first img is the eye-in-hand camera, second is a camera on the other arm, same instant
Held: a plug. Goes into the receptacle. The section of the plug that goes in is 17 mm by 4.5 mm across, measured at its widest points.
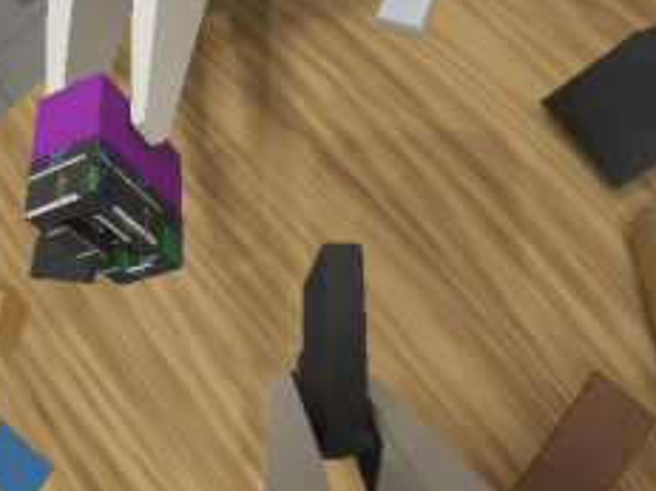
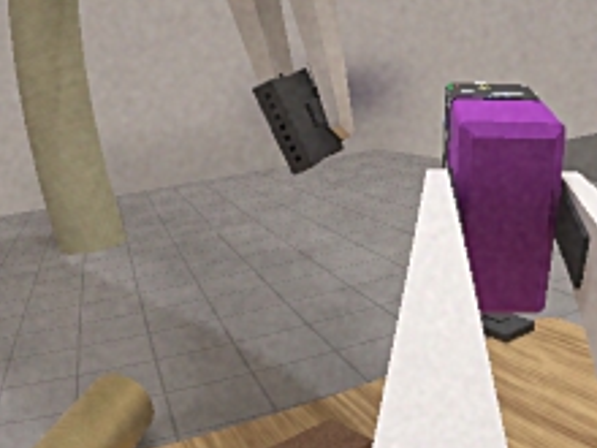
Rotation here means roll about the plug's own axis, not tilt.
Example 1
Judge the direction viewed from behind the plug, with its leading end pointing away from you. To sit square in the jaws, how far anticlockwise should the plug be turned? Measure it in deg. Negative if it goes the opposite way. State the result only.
0.0
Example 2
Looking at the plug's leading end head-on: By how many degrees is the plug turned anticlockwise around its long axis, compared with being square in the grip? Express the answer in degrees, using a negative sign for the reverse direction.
0.0
